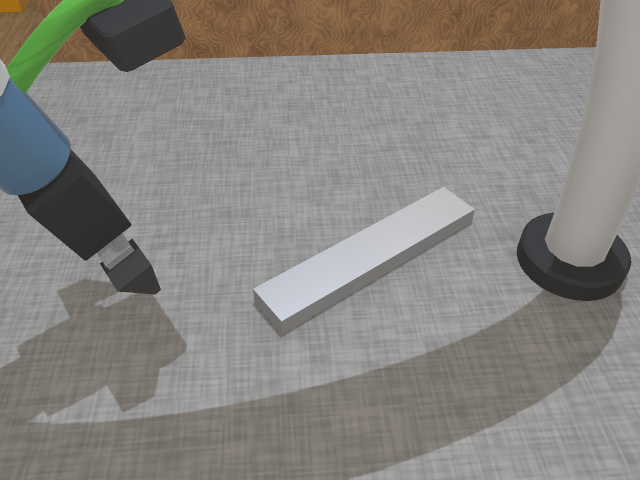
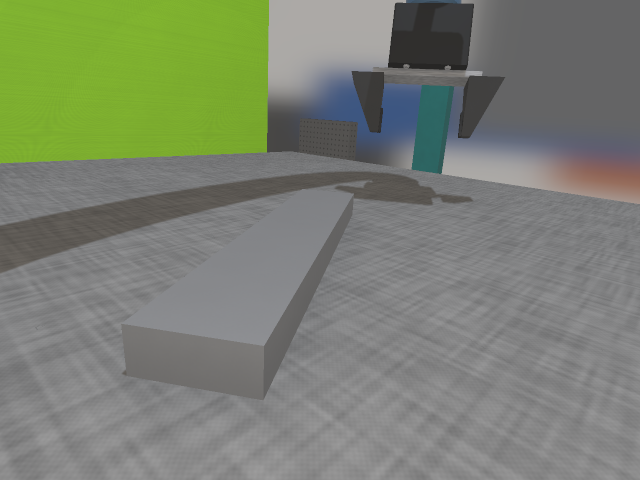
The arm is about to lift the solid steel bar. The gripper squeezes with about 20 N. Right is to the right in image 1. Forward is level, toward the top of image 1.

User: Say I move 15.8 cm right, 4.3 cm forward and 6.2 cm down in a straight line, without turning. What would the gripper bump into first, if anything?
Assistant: The solid steel bar
